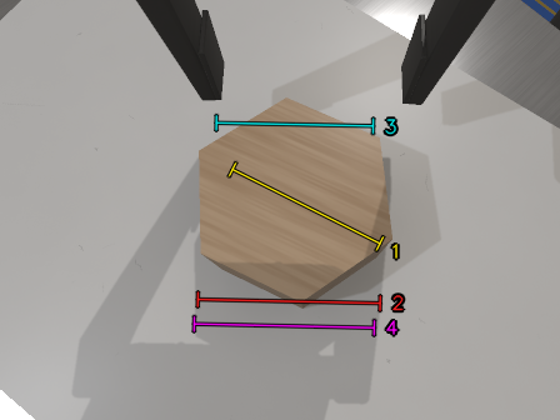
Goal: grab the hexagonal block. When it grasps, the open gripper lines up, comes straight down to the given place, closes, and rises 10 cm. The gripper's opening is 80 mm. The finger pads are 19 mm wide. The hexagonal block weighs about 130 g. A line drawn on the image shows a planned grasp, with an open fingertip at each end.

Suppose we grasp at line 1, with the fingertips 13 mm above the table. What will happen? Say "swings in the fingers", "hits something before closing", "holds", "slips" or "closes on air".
hits something before closing
